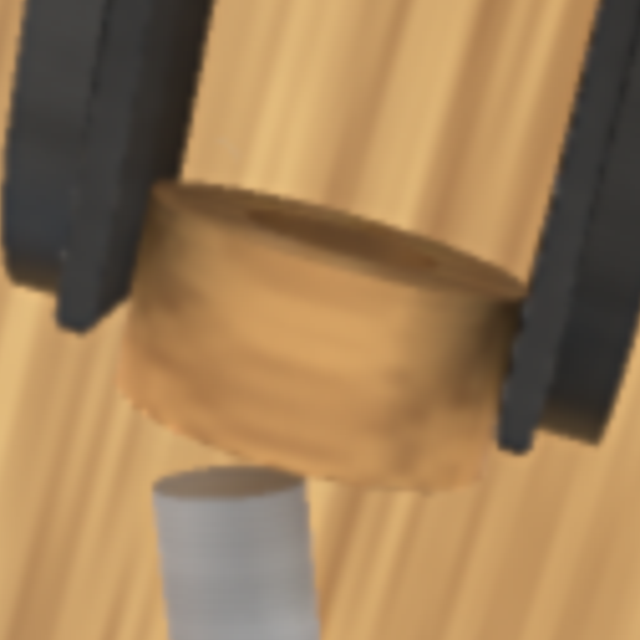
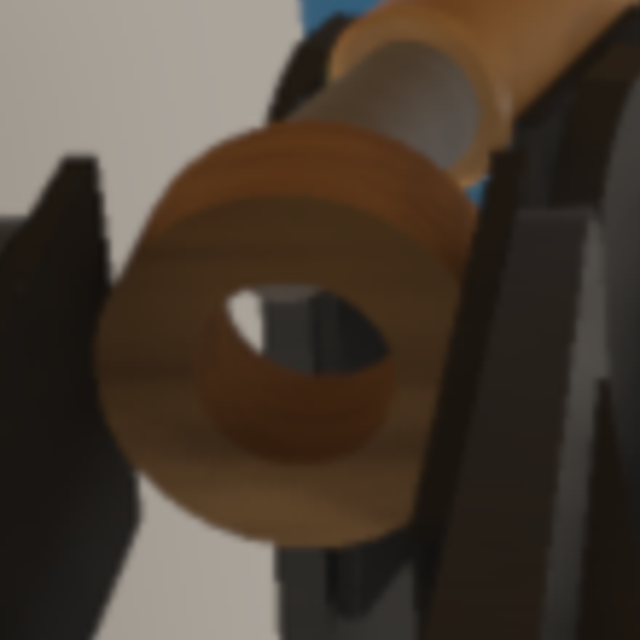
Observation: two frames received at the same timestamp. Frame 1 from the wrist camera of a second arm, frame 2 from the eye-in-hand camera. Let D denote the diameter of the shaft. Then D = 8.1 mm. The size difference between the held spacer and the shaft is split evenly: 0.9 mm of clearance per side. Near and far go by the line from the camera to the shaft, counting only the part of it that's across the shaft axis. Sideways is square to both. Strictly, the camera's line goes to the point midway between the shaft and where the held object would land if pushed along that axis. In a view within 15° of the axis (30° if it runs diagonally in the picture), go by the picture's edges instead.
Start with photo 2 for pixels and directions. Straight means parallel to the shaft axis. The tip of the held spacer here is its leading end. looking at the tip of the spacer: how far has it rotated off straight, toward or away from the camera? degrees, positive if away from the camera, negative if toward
+13°
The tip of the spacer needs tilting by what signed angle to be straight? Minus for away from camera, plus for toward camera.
+13°
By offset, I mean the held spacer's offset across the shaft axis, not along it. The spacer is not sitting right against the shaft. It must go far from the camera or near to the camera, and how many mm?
Far from the camera, by 1.9 mm.
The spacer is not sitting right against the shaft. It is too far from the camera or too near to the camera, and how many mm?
Too near to the camera, by 1.9 mm.
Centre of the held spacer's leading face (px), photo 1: [301, 430]
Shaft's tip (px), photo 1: [229, 481]
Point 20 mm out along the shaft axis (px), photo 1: [188, 74]
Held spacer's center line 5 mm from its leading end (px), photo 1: [322, 334]
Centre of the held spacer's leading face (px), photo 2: [322, 291]
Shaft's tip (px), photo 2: [270, 232]
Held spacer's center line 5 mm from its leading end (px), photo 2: [308, 333]
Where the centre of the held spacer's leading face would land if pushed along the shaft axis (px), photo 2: [345, 268]
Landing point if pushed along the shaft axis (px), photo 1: [306, 486]
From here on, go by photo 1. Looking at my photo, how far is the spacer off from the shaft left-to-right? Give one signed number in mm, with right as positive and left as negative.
+3.9 mm
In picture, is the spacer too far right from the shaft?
Yes
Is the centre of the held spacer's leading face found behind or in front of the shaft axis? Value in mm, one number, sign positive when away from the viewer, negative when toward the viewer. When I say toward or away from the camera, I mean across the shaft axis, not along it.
-2.2
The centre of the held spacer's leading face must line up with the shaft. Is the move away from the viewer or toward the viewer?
Away
